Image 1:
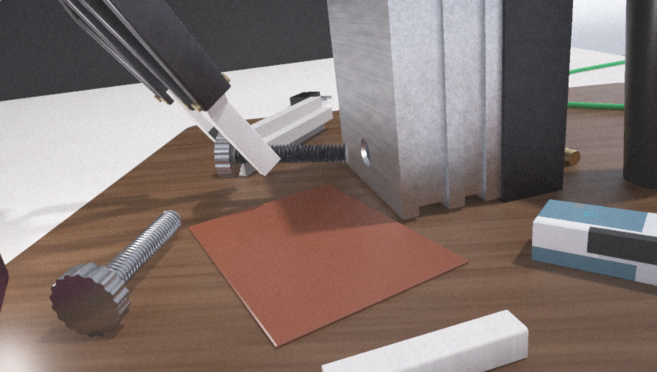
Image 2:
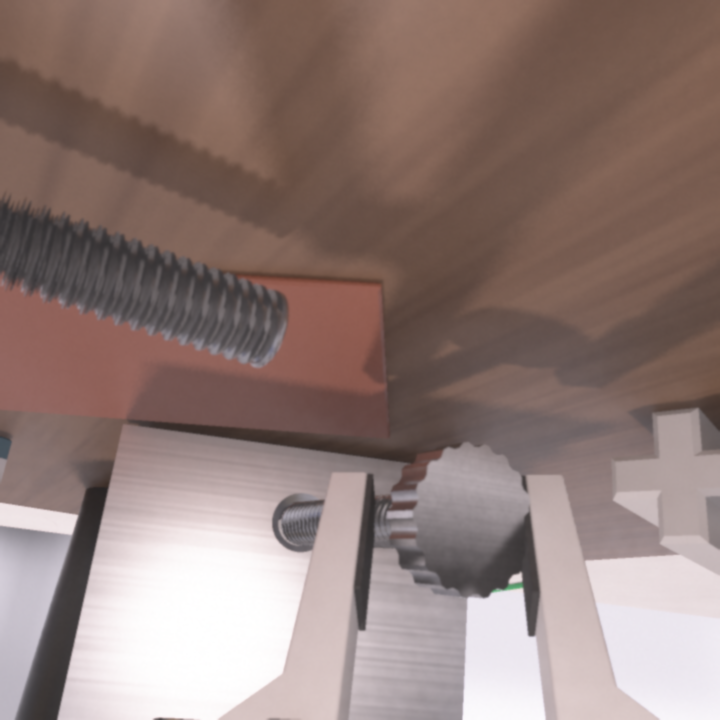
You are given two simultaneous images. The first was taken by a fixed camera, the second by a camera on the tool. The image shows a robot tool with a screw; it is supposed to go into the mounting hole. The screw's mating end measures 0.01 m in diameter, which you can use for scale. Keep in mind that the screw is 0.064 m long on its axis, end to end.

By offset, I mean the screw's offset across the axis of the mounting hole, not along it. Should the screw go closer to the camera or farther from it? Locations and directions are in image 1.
Farther
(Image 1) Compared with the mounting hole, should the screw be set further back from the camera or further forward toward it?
Further back
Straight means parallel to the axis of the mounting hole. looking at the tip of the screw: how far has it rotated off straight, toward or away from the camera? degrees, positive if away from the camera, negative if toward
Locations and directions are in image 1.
-18°
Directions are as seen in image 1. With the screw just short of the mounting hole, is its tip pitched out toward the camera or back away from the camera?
Out toward the camera
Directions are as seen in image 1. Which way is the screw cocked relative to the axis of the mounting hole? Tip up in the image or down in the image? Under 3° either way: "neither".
down
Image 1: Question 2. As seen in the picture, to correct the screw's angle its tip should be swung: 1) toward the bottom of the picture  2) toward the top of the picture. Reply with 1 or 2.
2
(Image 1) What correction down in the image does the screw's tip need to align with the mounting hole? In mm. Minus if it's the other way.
1
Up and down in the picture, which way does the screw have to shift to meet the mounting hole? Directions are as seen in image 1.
Down
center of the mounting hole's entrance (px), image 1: (365, 152)
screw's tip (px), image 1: (347, 153)
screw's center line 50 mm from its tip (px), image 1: (248, 154)
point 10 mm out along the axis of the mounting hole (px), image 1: (346, 155)
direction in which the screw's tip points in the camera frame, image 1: [1.00, -0.01, -0.10]
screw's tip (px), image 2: (299, 523)
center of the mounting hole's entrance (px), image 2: (301, 522)
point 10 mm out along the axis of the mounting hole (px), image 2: (306, 516)
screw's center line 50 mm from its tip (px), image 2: (425, 520)
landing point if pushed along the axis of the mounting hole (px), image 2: (295, 528)
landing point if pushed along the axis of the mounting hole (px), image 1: (365, 149)
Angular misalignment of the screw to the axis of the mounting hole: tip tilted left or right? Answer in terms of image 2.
left
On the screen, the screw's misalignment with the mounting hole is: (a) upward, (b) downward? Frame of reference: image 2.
(b) downward
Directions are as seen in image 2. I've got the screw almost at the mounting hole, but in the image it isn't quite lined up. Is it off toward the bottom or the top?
bottom
